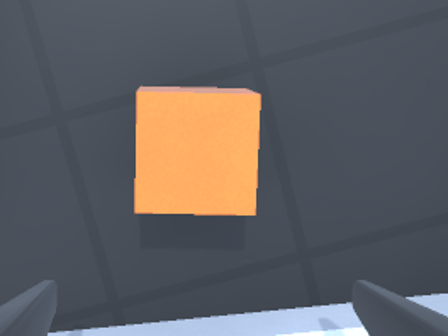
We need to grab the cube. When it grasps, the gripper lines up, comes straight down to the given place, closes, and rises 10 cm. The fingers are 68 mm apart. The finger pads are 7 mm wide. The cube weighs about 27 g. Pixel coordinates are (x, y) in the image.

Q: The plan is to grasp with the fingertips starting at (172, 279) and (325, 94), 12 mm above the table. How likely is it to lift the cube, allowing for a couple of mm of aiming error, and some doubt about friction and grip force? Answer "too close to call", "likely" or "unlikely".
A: unlikely
